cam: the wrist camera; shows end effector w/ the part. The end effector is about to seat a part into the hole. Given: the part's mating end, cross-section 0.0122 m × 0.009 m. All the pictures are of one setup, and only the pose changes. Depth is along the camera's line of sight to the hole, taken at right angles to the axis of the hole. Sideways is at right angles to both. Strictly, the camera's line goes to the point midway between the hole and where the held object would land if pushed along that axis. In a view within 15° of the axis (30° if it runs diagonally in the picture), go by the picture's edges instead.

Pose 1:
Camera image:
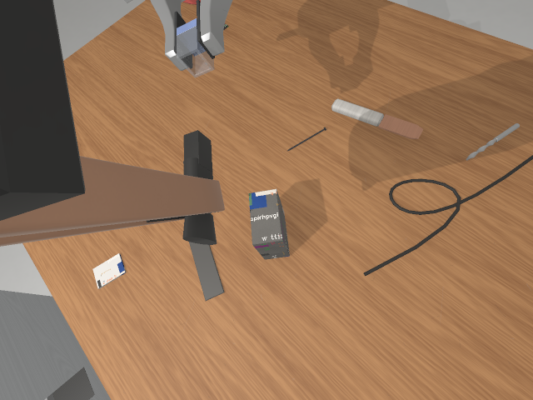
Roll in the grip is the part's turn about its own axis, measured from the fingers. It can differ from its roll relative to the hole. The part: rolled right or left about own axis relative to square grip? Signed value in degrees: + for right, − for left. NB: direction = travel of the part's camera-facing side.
0
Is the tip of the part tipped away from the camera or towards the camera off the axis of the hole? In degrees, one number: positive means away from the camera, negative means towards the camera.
0
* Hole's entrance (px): (196, 64)
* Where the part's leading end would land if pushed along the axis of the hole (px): (195, 63)

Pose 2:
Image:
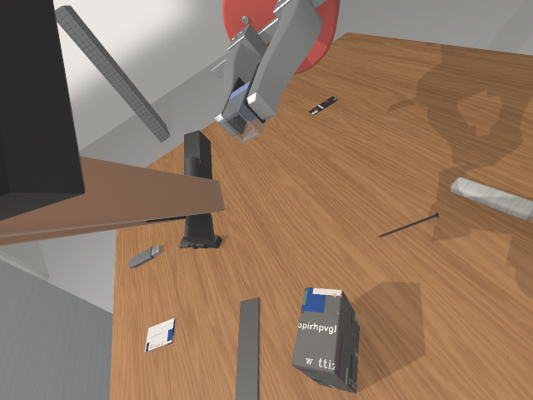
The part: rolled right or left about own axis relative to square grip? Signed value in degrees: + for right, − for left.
4
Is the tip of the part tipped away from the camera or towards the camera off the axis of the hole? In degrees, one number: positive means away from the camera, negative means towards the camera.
-4
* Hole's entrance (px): (240, 128)
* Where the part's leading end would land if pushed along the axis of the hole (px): (199, 132)

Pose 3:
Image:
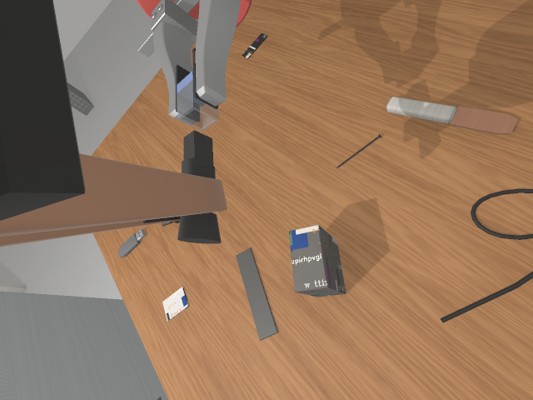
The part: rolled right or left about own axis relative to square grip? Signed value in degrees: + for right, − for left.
-17
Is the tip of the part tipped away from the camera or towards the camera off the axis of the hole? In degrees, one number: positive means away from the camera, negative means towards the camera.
0
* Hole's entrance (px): (198, 120)
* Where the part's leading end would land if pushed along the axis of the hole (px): (197, 119)

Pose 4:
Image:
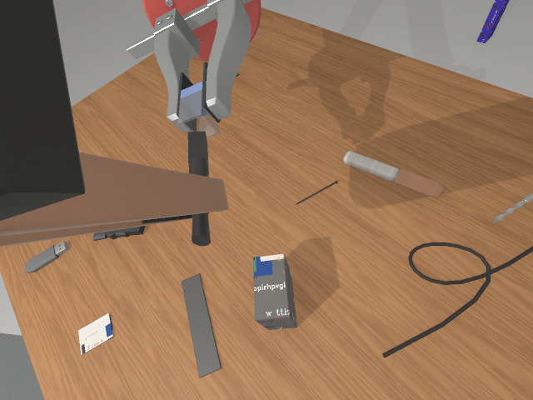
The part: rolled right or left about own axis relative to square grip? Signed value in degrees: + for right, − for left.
29
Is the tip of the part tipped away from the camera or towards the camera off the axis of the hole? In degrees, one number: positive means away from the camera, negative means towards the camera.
-6
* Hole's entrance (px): (199, 128)
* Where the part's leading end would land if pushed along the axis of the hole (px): (198, 128)
